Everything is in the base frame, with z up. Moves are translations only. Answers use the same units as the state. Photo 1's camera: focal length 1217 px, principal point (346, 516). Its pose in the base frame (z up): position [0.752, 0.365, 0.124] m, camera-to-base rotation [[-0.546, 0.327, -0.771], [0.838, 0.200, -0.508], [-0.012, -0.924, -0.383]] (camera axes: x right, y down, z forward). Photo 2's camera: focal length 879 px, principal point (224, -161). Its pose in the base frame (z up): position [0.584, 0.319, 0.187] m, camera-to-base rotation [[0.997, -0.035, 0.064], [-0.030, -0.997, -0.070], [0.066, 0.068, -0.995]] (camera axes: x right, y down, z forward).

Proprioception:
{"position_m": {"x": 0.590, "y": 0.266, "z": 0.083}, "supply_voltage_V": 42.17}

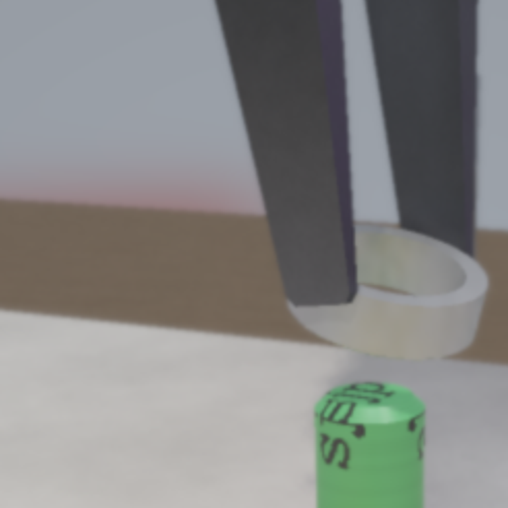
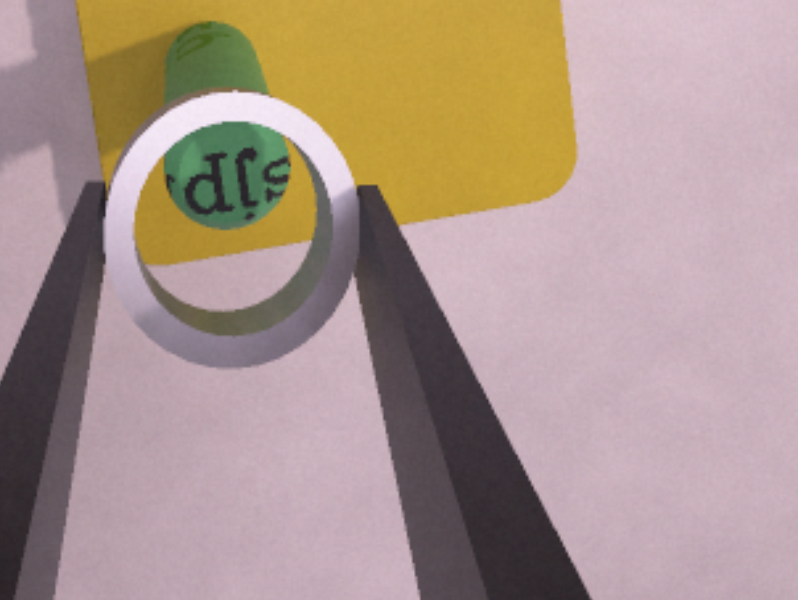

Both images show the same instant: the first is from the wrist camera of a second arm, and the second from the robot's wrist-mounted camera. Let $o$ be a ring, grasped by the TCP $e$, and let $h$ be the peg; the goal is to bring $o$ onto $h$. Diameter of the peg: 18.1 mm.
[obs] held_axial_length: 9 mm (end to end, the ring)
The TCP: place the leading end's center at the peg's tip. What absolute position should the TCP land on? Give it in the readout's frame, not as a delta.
{"x": 0.591, "y": 0.265, "z": 0.070}
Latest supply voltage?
42.17 V
